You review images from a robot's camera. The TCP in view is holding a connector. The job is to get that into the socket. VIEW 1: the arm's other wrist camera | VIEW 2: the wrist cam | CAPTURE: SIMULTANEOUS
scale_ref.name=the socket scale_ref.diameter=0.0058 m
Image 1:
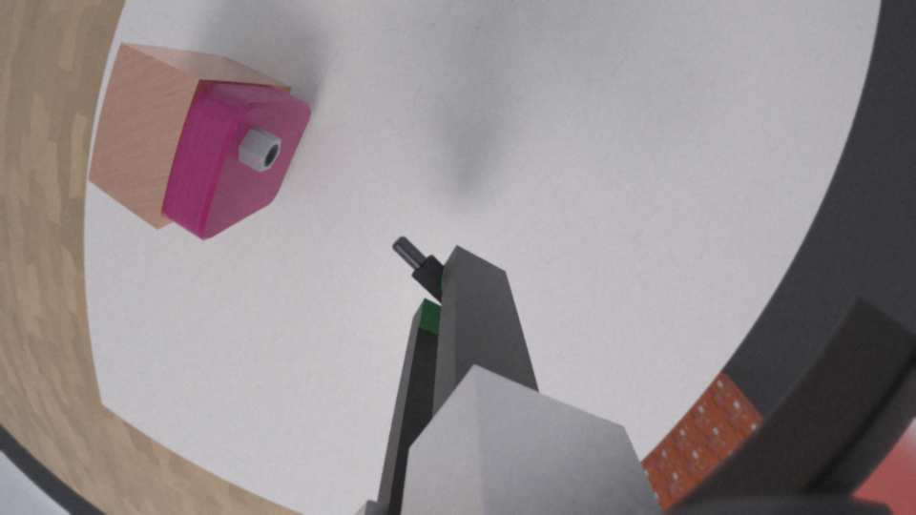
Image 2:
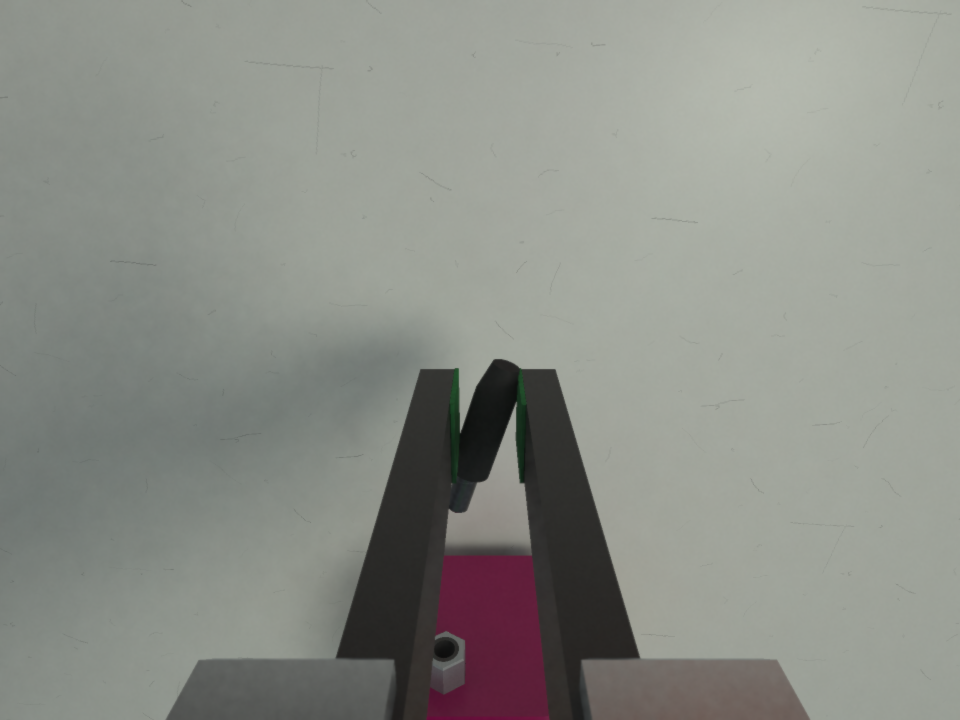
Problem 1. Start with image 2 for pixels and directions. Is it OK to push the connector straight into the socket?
Not yet. Swing the connector's tail end 17° to the left, pivoting on its tip. Shift the connector 4 mm to the left and 3 mm further from the camera. Then push it straight in.
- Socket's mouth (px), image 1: (271, 155)
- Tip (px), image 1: (396, 240)
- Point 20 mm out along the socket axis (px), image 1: (324, 183)
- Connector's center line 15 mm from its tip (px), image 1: (431, 274)
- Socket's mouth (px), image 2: (444, 649)
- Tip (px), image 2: (455, 507)
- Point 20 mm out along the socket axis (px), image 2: (442, 591)
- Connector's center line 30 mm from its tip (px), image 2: (494, 398)
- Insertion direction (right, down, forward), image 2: [0.00, 0.93, 0.36]
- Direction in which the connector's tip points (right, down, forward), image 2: [-0.30, 0.89, 0.34]
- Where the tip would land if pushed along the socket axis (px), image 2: (459, 657)
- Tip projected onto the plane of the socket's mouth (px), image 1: (262, 168)
